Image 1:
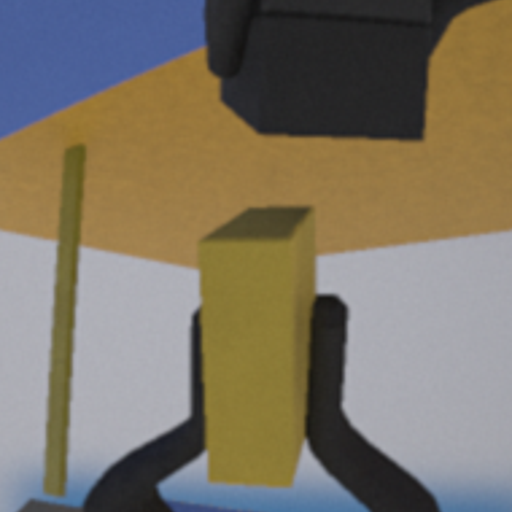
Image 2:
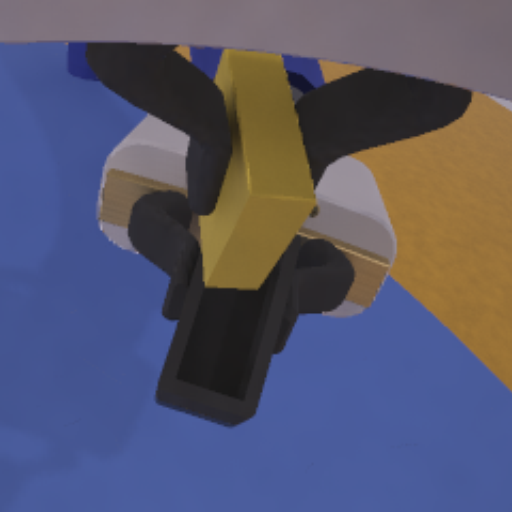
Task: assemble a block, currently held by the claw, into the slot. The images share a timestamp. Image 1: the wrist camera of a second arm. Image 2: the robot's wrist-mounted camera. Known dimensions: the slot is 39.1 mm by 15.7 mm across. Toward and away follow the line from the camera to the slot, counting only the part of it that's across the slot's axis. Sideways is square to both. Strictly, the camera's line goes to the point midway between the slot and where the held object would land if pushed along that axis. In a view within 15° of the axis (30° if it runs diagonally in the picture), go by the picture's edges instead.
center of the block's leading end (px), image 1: (265, 219)
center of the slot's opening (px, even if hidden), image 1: (305, 116)
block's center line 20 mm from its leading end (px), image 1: (269, 357)
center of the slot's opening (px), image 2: (234, 307)
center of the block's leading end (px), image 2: (223, 216)
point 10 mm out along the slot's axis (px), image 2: (242, 293)
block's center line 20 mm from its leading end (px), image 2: (249, 158)
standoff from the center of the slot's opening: 12.9 mm
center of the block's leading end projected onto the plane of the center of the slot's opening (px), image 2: (215, 240)
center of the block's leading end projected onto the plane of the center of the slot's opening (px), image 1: (269, 127)
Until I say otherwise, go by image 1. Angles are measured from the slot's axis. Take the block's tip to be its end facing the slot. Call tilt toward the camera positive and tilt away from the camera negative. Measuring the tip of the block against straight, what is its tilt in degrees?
-7°
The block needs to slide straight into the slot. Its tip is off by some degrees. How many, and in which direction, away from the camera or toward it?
7 degrees, away from the camera.
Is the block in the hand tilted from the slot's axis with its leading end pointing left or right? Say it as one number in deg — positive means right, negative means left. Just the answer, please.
-6
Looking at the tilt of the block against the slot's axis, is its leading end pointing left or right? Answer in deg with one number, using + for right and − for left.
-6
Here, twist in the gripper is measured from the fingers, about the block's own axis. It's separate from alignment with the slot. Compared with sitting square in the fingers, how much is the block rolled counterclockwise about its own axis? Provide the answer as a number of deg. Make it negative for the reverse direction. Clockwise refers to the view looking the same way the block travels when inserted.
0
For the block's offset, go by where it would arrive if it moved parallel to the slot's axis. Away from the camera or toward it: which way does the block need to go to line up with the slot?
away
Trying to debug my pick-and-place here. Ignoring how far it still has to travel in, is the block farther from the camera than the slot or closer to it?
Closer
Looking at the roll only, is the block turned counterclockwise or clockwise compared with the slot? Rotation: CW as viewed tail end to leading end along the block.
counterclockwise
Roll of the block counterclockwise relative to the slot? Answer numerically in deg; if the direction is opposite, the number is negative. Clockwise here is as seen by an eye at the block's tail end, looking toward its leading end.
19
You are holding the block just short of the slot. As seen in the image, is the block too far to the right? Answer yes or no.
No
